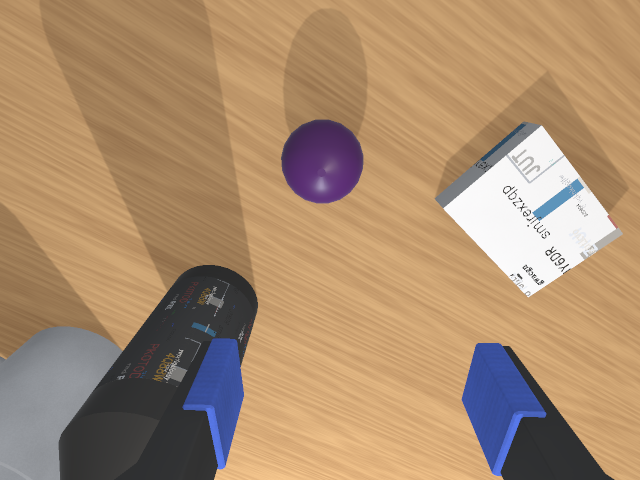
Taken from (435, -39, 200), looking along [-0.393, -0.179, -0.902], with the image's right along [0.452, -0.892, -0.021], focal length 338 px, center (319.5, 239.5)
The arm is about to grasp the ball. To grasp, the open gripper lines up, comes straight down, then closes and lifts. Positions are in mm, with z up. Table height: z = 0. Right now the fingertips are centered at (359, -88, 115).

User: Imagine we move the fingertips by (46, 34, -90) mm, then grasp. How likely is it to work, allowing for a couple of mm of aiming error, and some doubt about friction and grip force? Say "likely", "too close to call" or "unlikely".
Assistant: likely

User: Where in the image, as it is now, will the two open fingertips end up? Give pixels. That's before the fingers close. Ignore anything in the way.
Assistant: (252, 149) and (403, 150)

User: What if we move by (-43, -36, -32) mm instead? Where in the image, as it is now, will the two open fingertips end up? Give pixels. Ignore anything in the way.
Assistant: (291, 401) and (447, 404)

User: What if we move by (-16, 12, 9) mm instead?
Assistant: (183, 407) and (417, 411)
